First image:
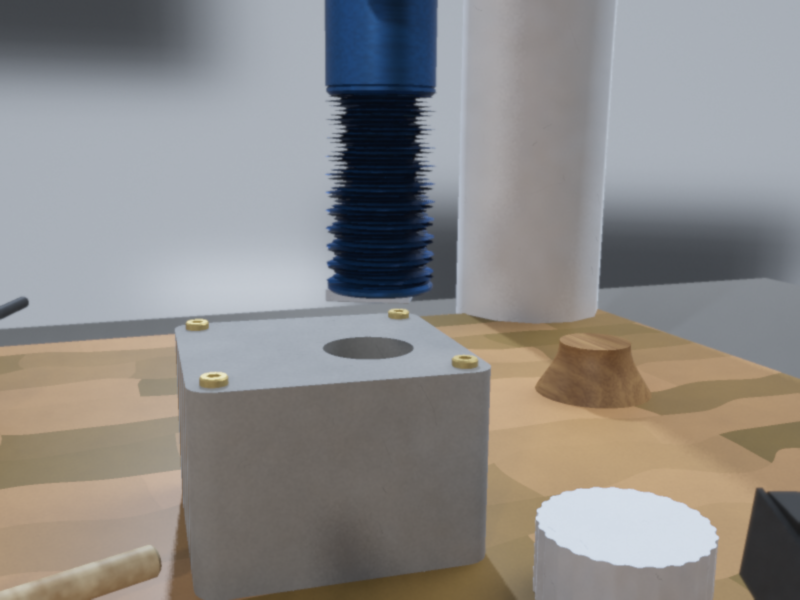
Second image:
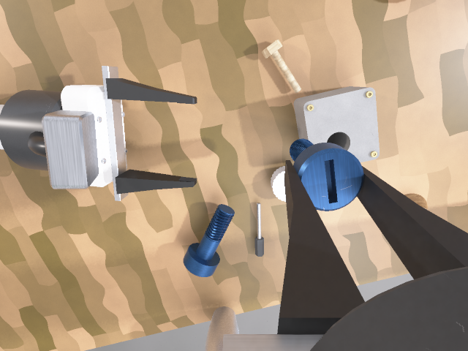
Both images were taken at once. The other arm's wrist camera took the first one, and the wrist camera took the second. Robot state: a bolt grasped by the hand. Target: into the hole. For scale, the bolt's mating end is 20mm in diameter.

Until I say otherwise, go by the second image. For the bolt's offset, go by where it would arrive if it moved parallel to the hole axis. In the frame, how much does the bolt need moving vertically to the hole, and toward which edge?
0.9 mm, toward the top edge
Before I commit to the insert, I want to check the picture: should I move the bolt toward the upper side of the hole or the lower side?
Move it toward the upper side in the picture.
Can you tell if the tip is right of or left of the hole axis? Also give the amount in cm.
left, 3.74 cm
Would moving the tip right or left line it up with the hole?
right
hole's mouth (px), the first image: [368, 347]
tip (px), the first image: [379, 289]
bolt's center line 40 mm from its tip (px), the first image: [381, 63]
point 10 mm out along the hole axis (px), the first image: [368, 305]
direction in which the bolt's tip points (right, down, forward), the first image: [-0.01, 0.98, 0.20]
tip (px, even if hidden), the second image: [301, 150]
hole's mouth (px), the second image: [338, 143]
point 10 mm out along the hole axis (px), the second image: [342, 146]
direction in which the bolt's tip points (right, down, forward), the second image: [0.00, -0.31, 0.95]
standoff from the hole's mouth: 2.06 cm
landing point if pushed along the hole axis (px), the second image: [296, 144]
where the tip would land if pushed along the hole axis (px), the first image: [379, 397]
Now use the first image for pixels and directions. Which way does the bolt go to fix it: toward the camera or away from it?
Away from the camera, 37.3 mm.
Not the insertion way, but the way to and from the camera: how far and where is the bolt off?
37.3 mm too close to the camera
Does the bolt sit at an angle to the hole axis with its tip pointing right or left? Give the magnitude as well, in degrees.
0 deg
